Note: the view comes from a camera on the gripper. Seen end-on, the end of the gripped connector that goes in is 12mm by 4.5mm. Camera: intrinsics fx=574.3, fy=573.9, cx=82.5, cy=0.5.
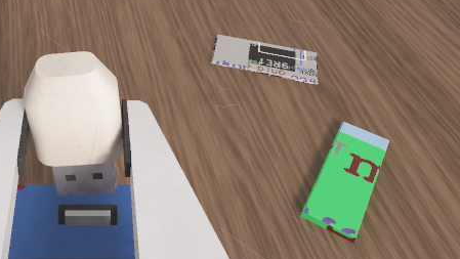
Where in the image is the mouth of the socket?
[87, 214]

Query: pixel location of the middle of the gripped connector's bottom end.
[87, 185]

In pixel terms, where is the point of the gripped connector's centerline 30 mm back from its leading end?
[67, 76]

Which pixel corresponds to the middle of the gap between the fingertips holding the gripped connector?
[76, 105]

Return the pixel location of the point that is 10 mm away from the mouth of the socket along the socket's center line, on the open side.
[88, 183]

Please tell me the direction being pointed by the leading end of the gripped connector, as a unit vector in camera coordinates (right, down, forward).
[0.12, 0.82, 0.57]

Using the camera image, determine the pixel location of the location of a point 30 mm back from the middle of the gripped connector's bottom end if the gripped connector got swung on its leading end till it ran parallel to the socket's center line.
[89, 74]

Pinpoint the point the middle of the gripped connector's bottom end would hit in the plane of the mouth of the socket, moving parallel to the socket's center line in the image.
[87, 209]

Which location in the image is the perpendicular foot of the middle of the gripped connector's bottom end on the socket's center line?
[88, 191]

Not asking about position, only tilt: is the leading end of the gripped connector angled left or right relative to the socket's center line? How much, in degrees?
right, 7°

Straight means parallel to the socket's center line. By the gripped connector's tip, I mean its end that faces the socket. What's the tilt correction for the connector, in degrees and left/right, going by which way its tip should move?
7° left

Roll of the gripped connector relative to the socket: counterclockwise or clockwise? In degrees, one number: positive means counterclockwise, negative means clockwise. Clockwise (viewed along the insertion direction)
-1

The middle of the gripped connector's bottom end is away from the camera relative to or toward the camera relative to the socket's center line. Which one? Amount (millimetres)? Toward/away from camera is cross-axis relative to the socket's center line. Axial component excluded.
away, 1.3 mm

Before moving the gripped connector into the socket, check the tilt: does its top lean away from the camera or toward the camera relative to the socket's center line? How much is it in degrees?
toward, 1°
